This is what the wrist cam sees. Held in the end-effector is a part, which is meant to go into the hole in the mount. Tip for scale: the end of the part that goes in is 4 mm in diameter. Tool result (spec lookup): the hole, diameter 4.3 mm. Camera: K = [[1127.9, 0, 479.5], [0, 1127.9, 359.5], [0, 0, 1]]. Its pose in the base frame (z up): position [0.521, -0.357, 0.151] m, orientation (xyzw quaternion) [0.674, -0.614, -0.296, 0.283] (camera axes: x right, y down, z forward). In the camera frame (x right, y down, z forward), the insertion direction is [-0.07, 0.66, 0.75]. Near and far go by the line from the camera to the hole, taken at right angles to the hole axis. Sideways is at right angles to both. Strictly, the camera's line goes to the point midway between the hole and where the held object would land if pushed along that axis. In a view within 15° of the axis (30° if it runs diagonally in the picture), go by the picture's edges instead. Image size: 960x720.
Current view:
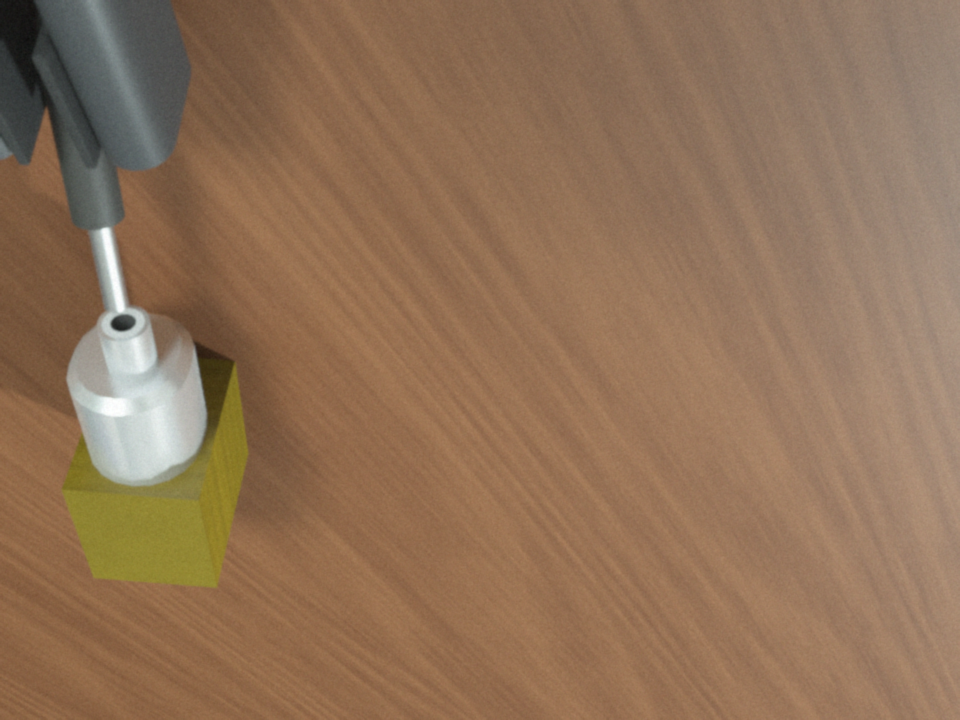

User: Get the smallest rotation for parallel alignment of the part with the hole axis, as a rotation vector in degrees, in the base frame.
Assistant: [0, -10, -2]
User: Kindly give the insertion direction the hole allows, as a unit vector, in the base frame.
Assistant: [-1.00, 0.00, 0.00]
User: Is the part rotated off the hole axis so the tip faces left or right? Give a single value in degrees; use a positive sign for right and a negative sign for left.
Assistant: -2
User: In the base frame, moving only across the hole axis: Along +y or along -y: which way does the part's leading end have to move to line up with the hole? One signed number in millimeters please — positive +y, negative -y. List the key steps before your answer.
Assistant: Move right ≈ 0.4 mm, along [0.00, -0.91, -0.41]
Move to the far side ≈ -0.5 mm, along [0.00, 0.41, -0.91]
y: 0.4 × -0.91 + -0.5 × 0.41 = -0.6 mm
Answer: -0.6
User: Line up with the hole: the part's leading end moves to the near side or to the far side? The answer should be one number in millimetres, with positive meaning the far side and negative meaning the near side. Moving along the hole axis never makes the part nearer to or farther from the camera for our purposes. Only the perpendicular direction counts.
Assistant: -0.5
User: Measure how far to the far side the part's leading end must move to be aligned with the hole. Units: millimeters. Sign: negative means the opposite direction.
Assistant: -0.5
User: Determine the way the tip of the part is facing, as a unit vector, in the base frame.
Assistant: [-0.99, -0.04, 0.17]
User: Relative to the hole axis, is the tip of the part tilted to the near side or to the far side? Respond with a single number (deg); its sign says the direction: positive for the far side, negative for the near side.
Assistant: -10
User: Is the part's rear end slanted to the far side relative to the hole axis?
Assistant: yes
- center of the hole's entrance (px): [123, 322]
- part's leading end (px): [117, 308]
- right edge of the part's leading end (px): [125, 306]
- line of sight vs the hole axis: 45°
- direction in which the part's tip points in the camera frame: [-0.04, 0.78, 0.63]
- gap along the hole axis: 3.2 mm
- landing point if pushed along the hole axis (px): [120, 321]
